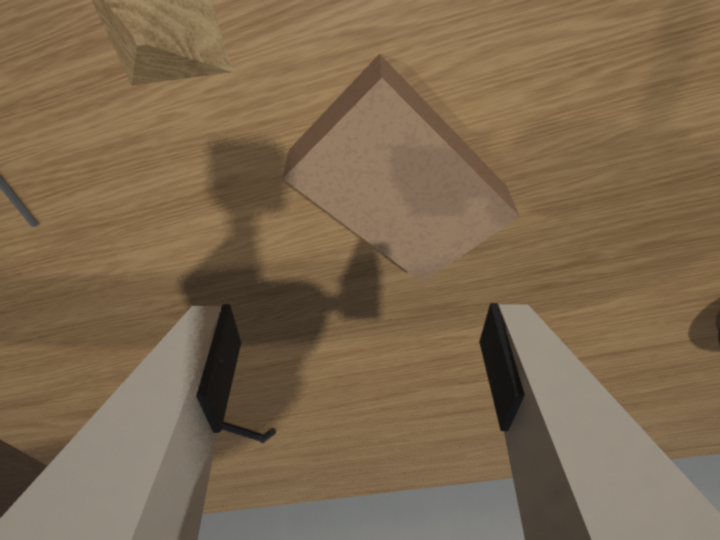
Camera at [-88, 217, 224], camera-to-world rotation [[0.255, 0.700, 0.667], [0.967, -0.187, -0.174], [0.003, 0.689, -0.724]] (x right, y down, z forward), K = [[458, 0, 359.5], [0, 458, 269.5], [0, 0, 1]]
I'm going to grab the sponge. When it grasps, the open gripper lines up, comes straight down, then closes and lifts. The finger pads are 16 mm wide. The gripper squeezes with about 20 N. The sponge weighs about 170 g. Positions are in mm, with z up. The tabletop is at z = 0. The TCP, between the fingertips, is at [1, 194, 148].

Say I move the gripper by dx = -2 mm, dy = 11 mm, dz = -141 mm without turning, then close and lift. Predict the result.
It slips out as the fingers close.
